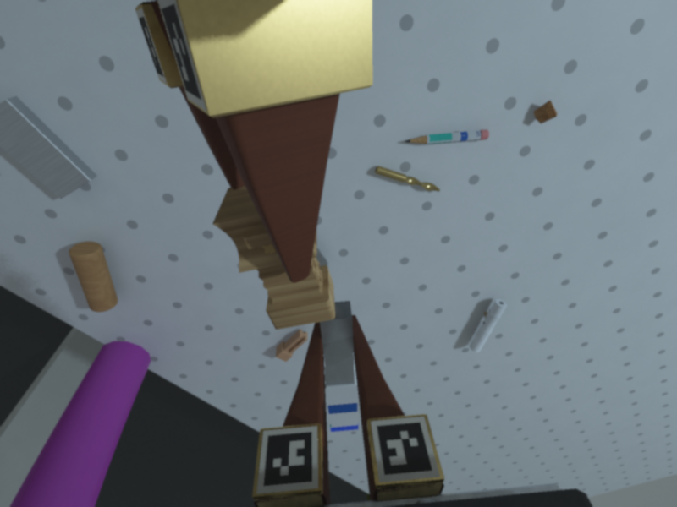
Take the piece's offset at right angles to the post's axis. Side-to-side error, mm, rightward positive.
-11 mm

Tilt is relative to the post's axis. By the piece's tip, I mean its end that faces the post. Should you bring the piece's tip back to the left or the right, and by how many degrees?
The left, 10°

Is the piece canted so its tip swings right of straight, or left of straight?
Right

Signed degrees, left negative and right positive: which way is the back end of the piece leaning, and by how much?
-10°

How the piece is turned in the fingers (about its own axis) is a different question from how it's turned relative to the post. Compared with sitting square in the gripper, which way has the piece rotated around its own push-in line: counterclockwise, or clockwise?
It has rotated clockwise, by 29 degrees.
